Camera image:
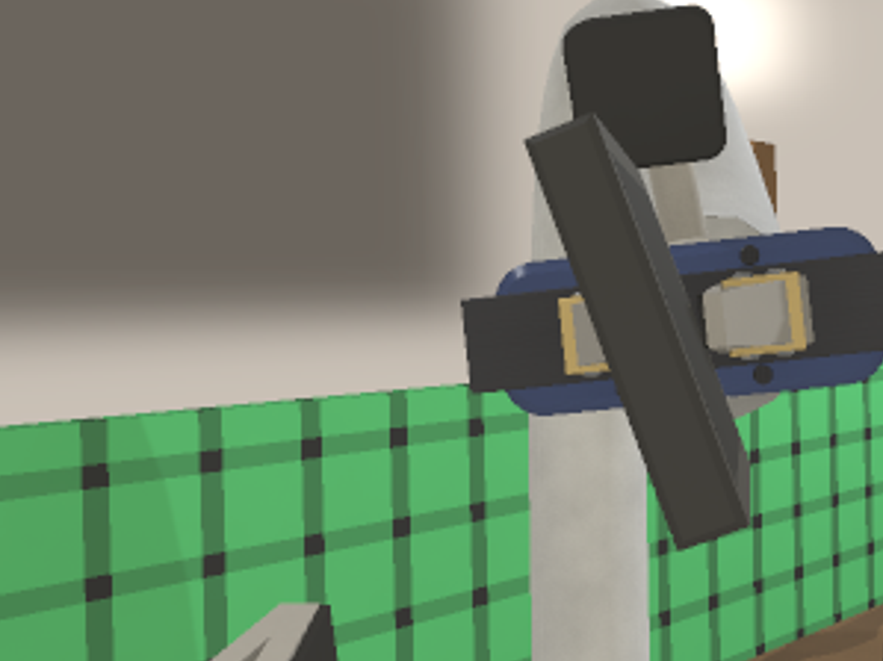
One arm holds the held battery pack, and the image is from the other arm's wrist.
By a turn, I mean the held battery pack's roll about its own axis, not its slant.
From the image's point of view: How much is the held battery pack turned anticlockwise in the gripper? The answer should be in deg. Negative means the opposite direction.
+14
